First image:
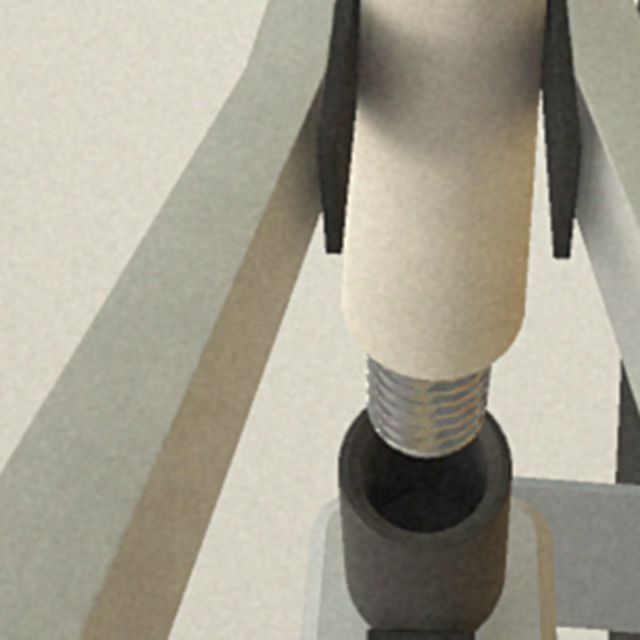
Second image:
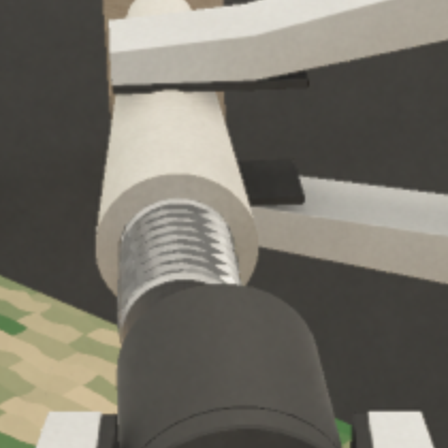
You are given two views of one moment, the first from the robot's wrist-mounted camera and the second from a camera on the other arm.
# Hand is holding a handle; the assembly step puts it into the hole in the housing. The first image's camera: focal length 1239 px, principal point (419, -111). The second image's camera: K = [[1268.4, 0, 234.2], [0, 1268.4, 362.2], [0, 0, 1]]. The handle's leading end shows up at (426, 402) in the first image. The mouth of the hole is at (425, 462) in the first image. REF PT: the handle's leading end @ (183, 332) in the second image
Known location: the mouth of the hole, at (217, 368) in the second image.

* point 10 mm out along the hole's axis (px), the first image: (424, 418)
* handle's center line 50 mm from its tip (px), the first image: (444, 133)
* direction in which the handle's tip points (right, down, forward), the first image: [-0.03, 0.81, 0.59]
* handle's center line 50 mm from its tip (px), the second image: (171, 165)
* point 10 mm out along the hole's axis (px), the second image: (211, 321)
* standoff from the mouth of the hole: 8.1 mm
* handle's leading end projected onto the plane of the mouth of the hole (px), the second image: (187, 371)
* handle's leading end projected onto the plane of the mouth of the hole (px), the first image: (426, 437)
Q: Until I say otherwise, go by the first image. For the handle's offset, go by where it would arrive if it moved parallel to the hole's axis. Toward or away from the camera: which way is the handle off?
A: Away from the camera
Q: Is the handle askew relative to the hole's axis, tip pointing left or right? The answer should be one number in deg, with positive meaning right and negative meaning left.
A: -2
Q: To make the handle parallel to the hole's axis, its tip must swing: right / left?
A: right
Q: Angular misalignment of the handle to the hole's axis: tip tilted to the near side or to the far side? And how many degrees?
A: far side, 1°
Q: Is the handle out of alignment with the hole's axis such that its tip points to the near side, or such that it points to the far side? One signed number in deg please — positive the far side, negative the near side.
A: 1
